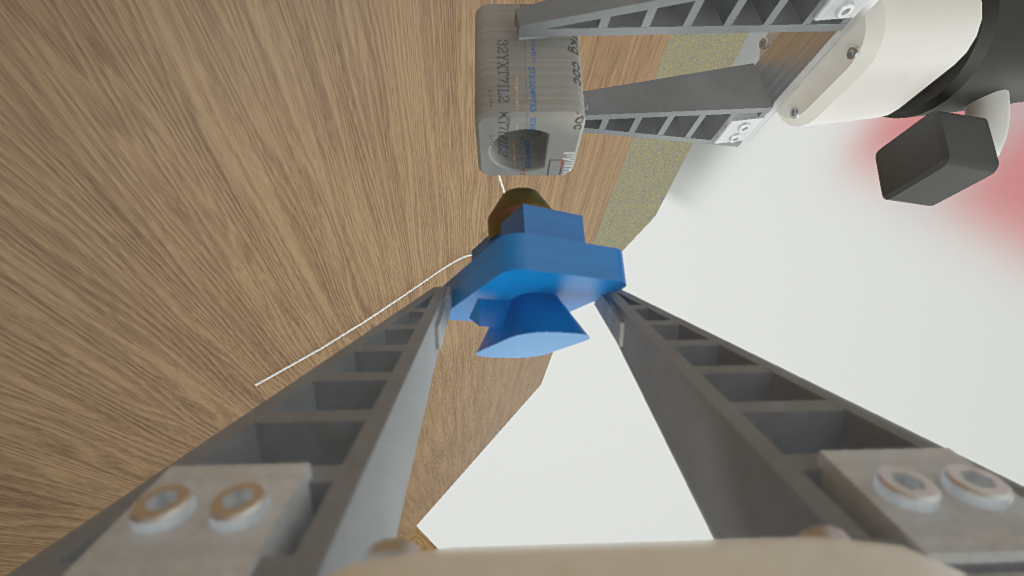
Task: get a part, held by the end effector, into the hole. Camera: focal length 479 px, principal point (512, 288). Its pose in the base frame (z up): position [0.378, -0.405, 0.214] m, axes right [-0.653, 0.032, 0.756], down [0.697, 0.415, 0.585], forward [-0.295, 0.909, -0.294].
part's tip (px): (520, 197)
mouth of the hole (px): (524, 151)
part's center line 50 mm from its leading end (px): (529, 334)
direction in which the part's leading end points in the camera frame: [-0.05, -0.95, 0.30]
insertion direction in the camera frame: [-0.02, -0.95, 0.31]
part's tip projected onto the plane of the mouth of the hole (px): (519, 153)

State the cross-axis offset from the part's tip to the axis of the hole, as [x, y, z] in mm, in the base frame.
[-1.3, -1.1, 1.7]

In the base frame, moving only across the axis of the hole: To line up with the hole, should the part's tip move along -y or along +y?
-y

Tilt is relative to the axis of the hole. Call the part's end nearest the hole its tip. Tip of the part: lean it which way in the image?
Right

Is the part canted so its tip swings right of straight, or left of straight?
Left

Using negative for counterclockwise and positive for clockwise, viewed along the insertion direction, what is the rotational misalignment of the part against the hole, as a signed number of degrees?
+26°

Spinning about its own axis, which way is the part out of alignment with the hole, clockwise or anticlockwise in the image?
It's out clockwise.

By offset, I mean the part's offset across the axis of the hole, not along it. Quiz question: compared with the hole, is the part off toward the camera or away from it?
Away from it

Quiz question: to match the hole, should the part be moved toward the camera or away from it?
Toward it

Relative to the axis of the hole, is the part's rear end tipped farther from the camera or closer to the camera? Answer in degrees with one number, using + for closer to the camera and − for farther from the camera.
-1

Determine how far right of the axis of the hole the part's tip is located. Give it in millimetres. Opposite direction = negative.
-2.1

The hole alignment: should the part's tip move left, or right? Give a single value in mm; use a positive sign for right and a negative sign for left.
2.1

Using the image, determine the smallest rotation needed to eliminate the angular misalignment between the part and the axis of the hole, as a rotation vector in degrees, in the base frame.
[0, 2, -1]
